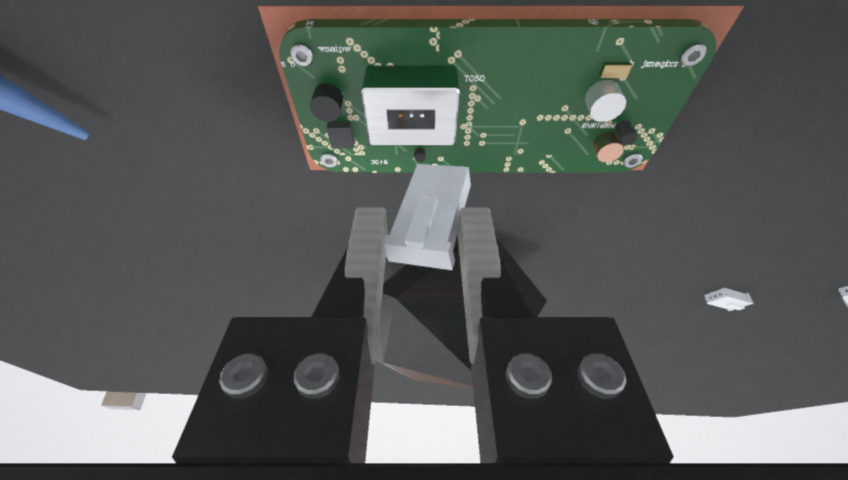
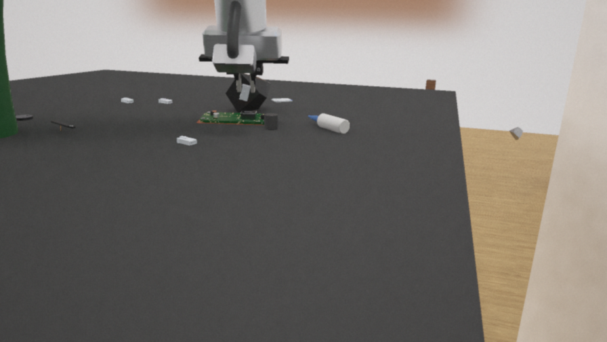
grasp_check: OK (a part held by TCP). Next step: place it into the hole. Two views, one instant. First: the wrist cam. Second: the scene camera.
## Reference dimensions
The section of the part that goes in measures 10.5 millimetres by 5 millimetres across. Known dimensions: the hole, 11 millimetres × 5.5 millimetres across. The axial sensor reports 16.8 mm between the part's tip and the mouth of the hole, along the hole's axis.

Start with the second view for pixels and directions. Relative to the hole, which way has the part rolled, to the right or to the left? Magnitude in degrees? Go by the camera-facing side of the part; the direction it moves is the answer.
10° right

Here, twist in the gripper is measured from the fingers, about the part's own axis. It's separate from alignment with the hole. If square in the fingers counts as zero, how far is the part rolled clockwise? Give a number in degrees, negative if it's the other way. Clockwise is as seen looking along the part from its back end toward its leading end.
-10

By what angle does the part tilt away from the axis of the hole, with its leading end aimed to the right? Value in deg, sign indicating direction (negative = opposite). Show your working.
Leading end at (243, 99)
20 mm back along its center line: (246, 85)
If it were straight, that would be at (242, 85)
The difference has a component of 3.9 px to the right
At about 0.74 px/mm, that's 3.9 / 0.74 = 5.3 mm
Its back end leans asin(5.3 / 20) = 15° that way, so its leading end points to the left
Answer: -15

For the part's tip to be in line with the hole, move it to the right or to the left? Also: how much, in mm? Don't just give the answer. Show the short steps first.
Leading end at (243, 99), hole at (248, 111)
Gap along the axis ≈ 16.8 mm
Pushed straight in, it lands at (243, 111)
Its miss has a component of 4.9 px to the left
Scale that way ≈ 0.72 px/mm
Offset = 4.9 / 0.72 = 6.8 mm
Answer: 6.8 mm right
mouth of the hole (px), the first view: (411, 119)
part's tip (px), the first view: (444, 173)
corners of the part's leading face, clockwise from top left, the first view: (417, 163), (468, 165), (470, 184), (422, 180)
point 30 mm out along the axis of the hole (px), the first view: (407, 222)
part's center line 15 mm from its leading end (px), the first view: (425, 231)
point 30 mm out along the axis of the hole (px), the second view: (248, 90)
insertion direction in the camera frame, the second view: [-0.02, 0.92, 0.39]
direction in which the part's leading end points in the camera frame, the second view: [-0.28, 0.89, 0.36]
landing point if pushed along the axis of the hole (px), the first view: (442, 122)

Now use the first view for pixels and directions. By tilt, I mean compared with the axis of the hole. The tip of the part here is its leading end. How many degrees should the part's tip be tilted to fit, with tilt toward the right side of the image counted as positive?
-15°

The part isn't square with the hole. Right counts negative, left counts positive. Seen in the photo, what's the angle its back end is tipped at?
15°
